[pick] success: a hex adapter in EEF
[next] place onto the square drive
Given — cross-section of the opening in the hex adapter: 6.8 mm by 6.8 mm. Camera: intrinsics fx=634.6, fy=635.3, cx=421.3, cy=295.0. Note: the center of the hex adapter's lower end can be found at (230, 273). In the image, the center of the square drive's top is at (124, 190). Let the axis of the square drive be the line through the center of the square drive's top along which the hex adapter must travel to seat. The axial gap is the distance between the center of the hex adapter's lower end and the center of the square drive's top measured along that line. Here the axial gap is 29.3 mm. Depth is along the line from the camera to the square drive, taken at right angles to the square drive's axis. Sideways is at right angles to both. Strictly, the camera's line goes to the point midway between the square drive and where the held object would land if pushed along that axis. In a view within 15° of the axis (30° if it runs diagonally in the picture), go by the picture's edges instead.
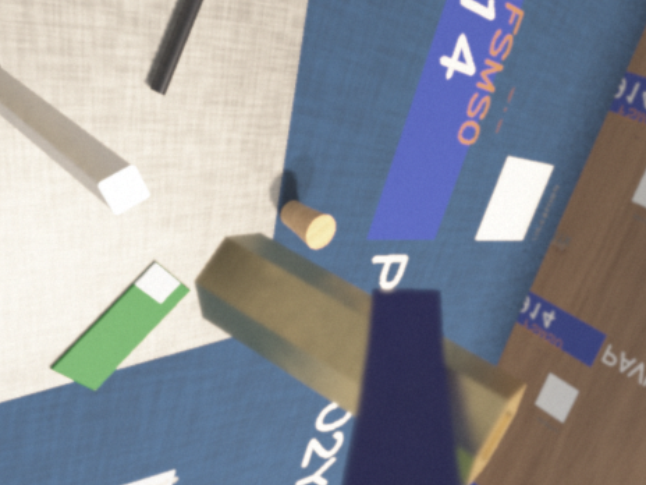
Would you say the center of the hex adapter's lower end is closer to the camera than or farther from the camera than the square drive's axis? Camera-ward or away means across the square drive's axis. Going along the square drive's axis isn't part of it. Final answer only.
Farther

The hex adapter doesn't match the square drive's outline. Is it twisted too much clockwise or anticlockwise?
anticlockwise

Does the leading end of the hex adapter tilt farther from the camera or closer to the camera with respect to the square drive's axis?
Closer

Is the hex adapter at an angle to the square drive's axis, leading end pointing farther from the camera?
No
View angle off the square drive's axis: 33.6 degrees
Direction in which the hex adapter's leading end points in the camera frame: [-0.83, -0.46, 0.31]
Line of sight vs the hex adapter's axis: 56.6 degrees
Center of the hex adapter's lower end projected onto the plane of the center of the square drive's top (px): (131, 194)
